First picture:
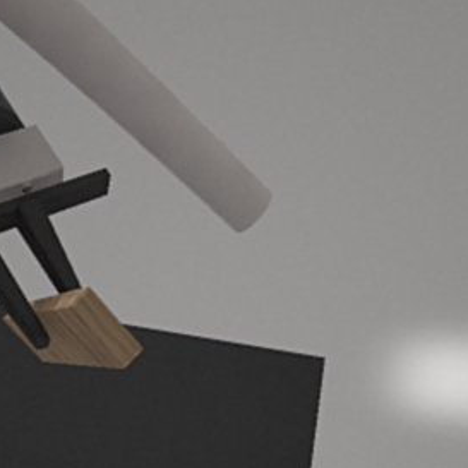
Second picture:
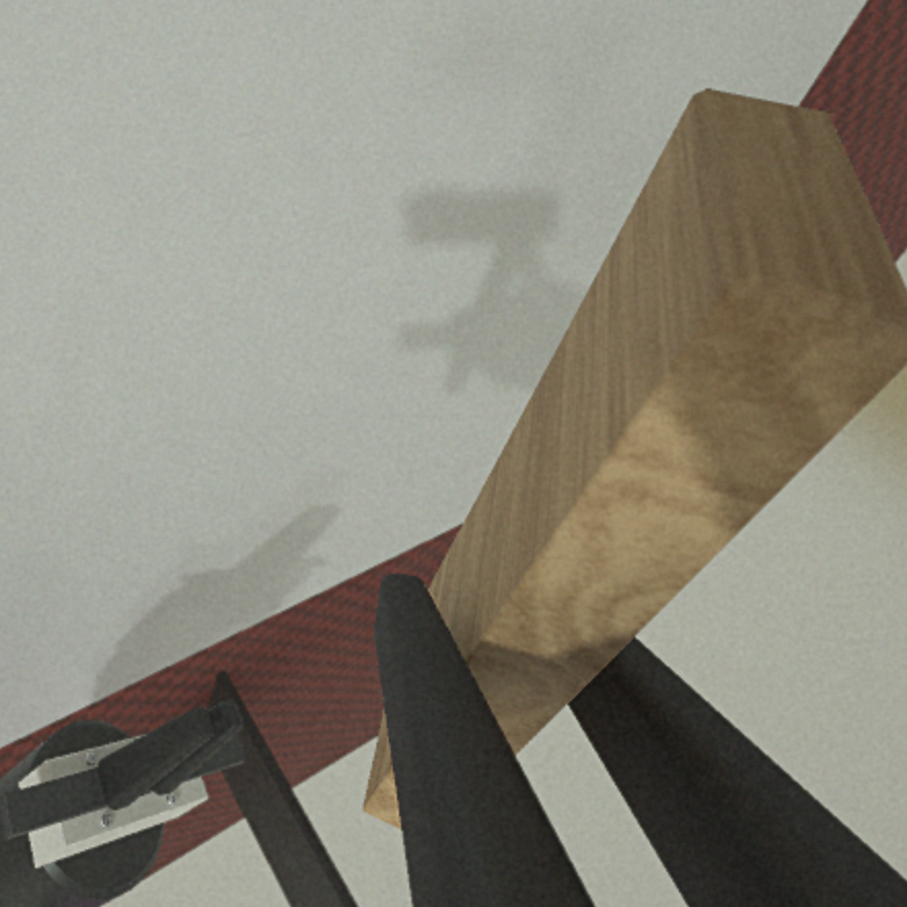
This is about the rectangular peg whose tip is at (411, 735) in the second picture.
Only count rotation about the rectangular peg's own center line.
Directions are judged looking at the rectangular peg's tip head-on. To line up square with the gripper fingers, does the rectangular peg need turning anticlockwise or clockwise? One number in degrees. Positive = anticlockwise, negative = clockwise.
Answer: -20
